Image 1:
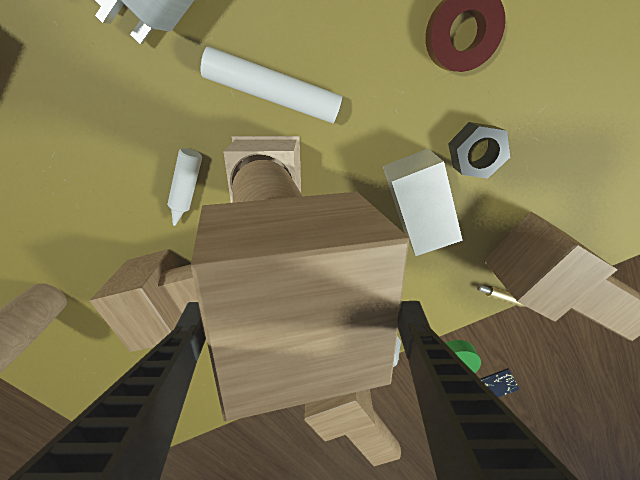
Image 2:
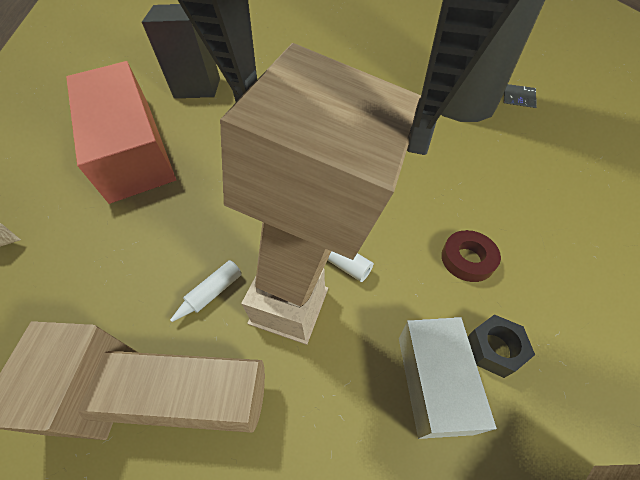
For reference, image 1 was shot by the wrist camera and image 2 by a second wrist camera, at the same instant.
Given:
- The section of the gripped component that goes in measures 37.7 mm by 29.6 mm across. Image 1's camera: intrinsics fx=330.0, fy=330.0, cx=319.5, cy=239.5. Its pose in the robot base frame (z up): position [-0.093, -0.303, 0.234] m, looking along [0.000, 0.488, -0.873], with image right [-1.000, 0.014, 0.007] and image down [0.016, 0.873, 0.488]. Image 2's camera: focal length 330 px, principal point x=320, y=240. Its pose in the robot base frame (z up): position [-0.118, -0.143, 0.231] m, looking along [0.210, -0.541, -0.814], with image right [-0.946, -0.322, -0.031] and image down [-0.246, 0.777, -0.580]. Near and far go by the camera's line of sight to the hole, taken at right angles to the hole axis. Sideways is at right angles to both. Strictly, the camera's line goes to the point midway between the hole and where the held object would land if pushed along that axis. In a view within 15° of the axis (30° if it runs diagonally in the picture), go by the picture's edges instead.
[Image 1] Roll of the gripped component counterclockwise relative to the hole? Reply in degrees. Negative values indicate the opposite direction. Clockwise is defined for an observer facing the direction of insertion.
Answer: 0

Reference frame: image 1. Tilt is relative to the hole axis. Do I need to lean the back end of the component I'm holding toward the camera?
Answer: No.

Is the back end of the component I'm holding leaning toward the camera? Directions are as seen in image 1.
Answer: Yes.

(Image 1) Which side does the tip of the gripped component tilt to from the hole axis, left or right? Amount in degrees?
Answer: 11° left

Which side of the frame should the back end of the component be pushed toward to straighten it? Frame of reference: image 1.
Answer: Left
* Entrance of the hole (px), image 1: x=261, y=184
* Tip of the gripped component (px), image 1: x=263, y=190
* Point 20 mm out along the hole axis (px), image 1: x=256, y=196
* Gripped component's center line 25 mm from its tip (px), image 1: x=267, y=203
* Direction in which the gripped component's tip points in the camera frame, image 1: [-0.25, -0.43, 0.87]
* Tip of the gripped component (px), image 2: x=284, y=283
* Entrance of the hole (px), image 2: x=284, y=285
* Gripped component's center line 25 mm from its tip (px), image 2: x=289, y=264
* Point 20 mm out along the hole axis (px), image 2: x=280, y=270
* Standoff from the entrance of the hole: 6 mm
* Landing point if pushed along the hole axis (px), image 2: x=285, y=287
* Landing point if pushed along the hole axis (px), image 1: x=264, y=186
